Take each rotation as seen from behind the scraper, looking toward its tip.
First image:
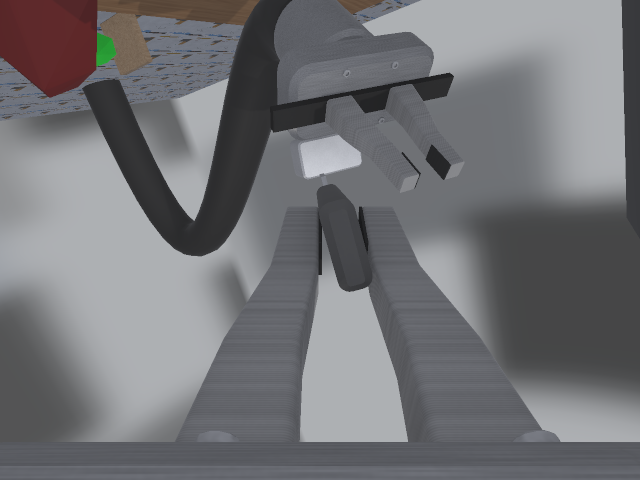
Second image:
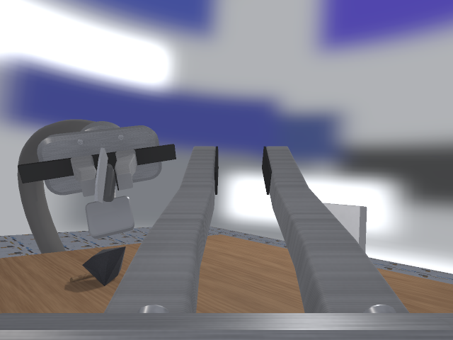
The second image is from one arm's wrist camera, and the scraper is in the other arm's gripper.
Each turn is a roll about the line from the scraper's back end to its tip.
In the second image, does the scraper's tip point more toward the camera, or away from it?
toward

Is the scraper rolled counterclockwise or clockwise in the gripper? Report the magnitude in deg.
16 degrees counterclockwise
